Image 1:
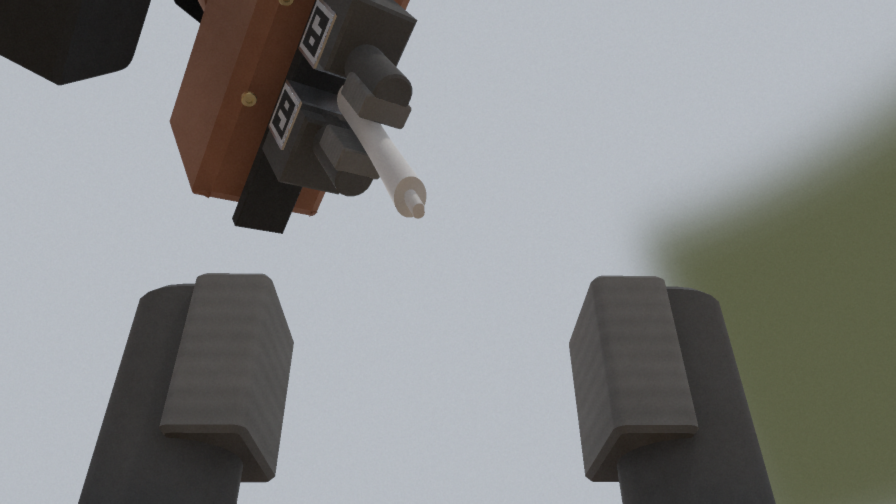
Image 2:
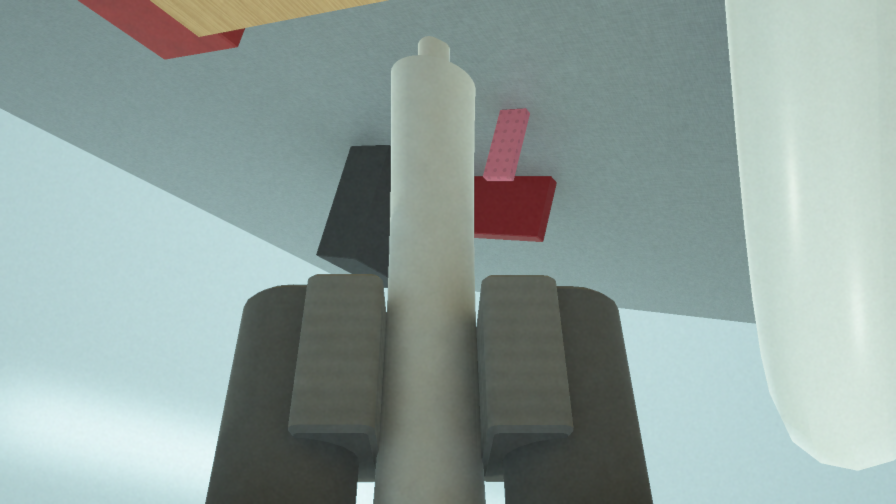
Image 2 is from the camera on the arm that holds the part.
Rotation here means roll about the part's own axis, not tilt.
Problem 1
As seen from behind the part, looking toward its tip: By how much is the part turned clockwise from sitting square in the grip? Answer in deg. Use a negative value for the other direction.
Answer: 32

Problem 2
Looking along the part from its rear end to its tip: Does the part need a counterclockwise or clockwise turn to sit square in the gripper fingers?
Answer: Counterclockwise

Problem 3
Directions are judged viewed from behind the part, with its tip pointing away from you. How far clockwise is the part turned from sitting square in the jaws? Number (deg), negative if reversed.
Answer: 32

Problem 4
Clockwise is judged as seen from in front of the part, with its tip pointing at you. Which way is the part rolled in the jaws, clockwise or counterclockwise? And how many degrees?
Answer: Counterclockwise, 32 degrees
